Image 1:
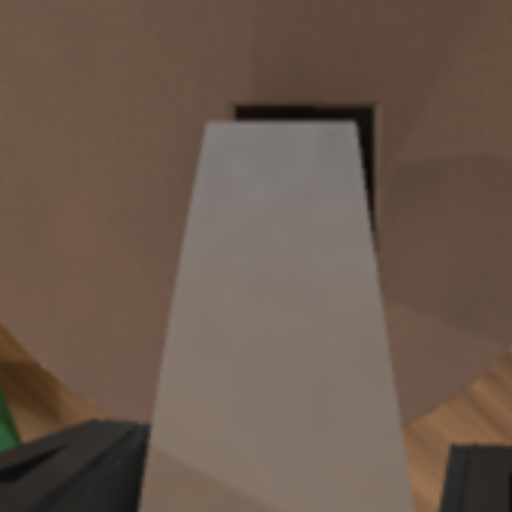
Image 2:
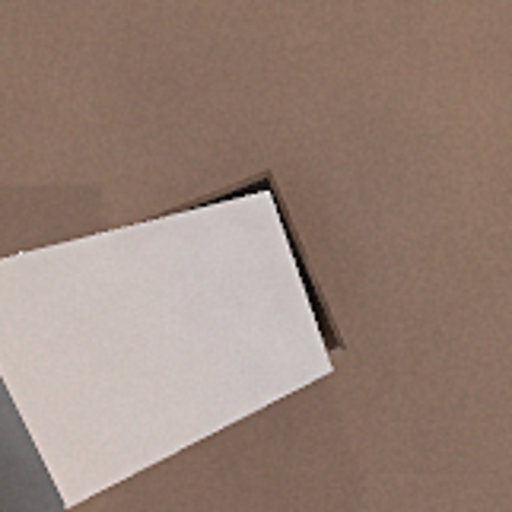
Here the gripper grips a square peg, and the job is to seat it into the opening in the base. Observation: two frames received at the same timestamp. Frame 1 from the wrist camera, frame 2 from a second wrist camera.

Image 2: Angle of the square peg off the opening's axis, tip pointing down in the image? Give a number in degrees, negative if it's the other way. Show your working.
Tip at (220, 308)
50 mm back along its center line: (15, 386)
If it were straight, that would be at (126, 421)
The difference has a component of 30.3 px up in the image
At about 10.67 px/mm, that's 30.3 / 10.67 = 2.8 mm
Its rear end leans asin(2.8 / 50) = 3° that way, so its tip points down in the image
=> +3
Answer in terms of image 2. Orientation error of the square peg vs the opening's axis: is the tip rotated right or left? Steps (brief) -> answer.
Tip at (220, 308)
50 mm back along its center line: (15, 386)
If it were straight, that would be at (126, 421)
The difference has a component of 112.5 px left
At about 10.84 px/mm, that's 112.5 / 10.84 = 10.4 mm
Its rear end leans asin(10.4 / 50) = 12° that way, so its tip points right
=> Right
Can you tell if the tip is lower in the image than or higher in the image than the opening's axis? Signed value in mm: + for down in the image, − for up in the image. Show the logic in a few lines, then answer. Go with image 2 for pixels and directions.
Tip at (220, 308), opening at (219, 297)
Gap along the axis ≈ 9.3 mm
Pushed straight in, it lands at (233, 292)
Its miss has a component of 5.1 px up in the image
Scale that way ≈ 8.42 px/mm
Offset = 5.1 / 8.42 = 0.6 mm
=> -0.6
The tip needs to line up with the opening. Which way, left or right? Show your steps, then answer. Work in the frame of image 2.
Tip at (220, 308), opening at (219, 297)
Gap along the axis ≈ 9.3 mm
Pushed straight in, it lands at (233, 292)
Its miss has a component of 14.5 px right
Scale that way ≈ 8.47 px/mm
Offset = 14.5 / 8.47 = 1.7 mm
=> Left
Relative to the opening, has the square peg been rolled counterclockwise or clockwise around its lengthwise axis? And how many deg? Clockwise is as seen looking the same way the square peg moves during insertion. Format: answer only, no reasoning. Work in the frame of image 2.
Clockwise, 2 degrees
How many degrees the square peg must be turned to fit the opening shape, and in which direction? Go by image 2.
2° counterclockwise
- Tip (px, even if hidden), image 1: (281, 190)
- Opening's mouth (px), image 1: (304, 177)
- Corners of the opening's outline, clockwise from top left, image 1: (233, 106), (374, 108), (374, 247), (236, 244)
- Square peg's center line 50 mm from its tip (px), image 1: (278, 354)
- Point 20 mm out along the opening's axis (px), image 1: (279, 209)
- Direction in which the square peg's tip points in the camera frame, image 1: [-0.20, -0.45, 0.87]
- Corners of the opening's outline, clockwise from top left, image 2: (98, 245), (266, 178), (339, 348), (173, 412)
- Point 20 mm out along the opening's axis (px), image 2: (187, 334)
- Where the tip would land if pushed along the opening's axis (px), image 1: (292, 176)
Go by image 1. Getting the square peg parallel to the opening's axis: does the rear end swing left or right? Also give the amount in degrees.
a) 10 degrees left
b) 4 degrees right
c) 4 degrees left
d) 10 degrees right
a
